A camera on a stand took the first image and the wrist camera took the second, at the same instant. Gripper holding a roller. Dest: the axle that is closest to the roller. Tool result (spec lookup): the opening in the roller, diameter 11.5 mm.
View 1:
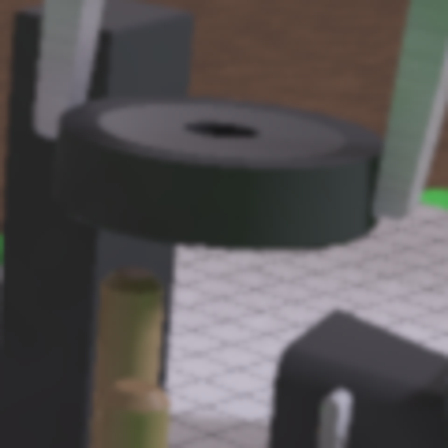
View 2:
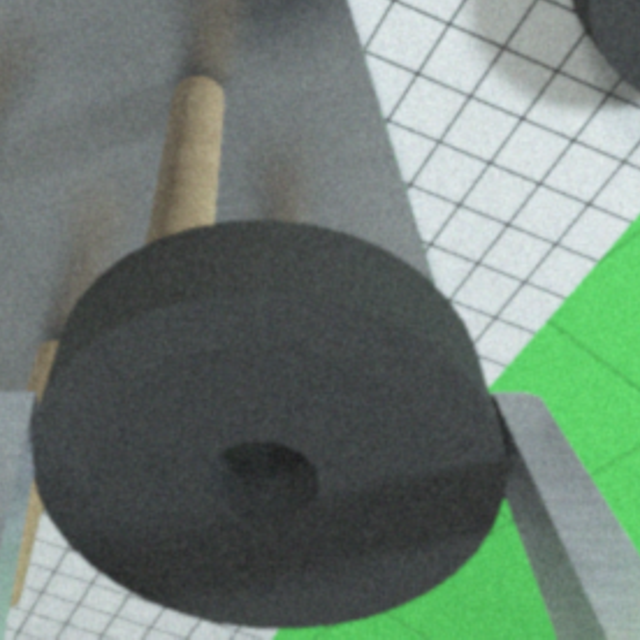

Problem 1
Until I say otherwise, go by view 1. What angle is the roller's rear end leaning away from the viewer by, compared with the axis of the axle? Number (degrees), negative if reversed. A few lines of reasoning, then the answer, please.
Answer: If it were straight, the roller would be seen about 74° from end-on
It's seen about 77° from end-on
Its rear end leans 77 - 74 = 3° away from the viewer, so its leading end points toward the viewer
Answer: +3

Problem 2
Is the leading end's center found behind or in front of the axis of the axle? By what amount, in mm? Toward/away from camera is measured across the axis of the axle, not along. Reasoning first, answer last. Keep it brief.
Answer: View 1: leading end at (214, 211), axle at (133, 272)
View 2: leading end at (263, 389), axle at (169, 312)
Let g be the gap along the axis, d the offset away from view 1's camera, and s the offset to the right in view 1
s ≈ 11.4 mm
In view 1 it looks 10.0 mm out along the axis: 0.96 g + 0.29 d = 10.0
In view 2 it looks 7.2 mm out along the axis: 0.69 g - 0.66 d - 0.3 s = 7.2
Solving: g = 11.6 mm, d = -4.0 mm
Answer: 4.0 mm in front

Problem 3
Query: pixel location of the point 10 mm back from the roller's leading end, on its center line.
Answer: (219, 146)

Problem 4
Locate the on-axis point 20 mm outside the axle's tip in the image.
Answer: (142, 146)

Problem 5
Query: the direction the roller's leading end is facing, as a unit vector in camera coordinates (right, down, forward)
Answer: [-0.06, 0.98, 0.20]

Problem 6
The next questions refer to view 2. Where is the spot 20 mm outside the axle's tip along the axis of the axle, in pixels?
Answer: (152, 442)

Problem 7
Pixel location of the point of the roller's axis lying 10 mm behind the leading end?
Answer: (263, 461)

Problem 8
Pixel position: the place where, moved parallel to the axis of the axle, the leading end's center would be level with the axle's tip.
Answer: (263, 318)

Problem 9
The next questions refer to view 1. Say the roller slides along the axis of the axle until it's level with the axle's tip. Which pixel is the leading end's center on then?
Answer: (208, 286)
